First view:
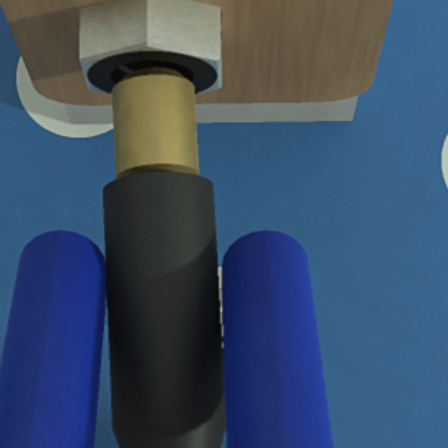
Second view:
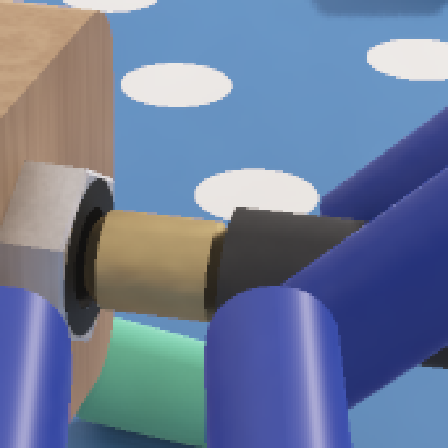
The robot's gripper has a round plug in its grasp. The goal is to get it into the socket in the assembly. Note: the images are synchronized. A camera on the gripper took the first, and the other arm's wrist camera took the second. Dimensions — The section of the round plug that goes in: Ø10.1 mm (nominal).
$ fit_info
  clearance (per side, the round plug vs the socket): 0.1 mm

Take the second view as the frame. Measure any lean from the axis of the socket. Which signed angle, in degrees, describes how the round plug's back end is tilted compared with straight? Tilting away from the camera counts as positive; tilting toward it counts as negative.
+2.6°
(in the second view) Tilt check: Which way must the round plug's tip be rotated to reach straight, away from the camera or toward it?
The tip must be rotated 2.6° away from the camera.
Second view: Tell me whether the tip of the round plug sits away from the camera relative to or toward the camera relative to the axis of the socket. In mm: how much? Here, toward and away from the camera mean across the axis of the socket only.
0.0 mm
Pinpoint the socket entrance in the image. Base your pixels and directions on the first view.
(152, 76)
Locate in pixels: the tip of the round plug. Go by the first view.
(152, 78)
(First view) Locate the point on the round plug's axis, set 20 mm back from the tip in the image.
(160, 237)
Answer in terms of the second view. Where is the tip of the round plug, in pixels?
(93, 257)
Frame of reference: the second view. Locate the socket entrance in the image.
(90, 257)
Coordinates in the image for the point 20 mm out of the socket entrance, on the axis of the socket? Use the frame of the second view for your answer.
(285, 285)
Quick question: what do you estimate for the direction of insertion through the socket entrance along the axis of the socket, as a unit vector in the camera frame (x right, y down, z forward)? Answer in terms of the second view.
[-0.96, -0.15, 0.23]
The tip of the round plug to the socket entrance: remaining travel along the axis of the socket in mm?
0.3 mm
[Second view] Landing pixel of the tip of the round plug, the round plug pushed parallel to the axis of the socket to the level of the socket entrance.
(90, 257)
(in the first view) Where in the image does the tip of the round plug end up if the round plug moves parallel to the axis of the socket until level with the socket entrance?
(152, 76)
